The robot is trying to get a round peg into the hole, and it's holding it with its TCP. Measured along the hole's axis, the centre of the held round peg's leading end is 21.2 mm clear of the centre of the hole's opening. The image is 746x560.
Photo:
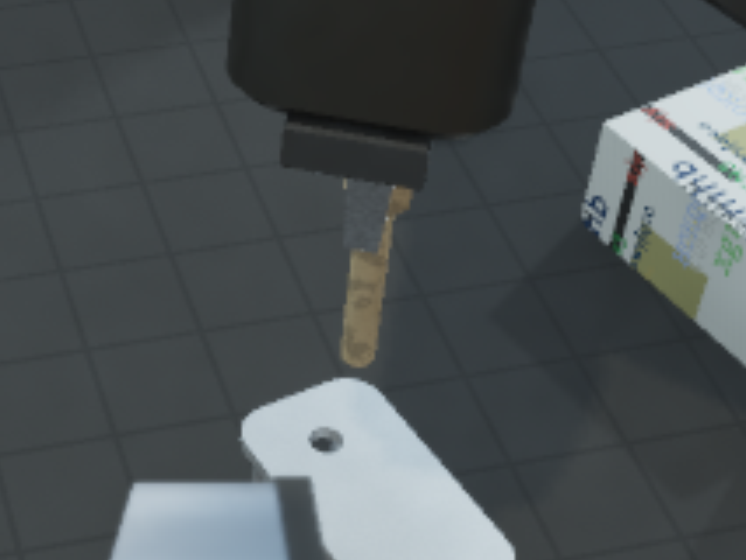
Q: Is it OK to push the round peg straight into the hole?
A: Not yet. Tilt the round peg's tail end 10.4° further from the camera, pivoting on its tip. Shift the round peg 3.1 mm to the left and 1.0 mm nearer to the camera. Then slide it straight in.
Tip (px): (357, 352)
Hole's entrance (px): (326, 440)
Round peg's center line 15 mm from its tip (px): (364, 299)
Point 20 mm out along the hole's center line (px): (337, 359)
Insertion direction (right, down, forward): [-0.01, 0.72, 0.69]
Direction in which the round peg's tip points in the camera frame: [0.04, 0.59, 0.80]
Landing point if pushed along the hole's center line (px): (344, 438)
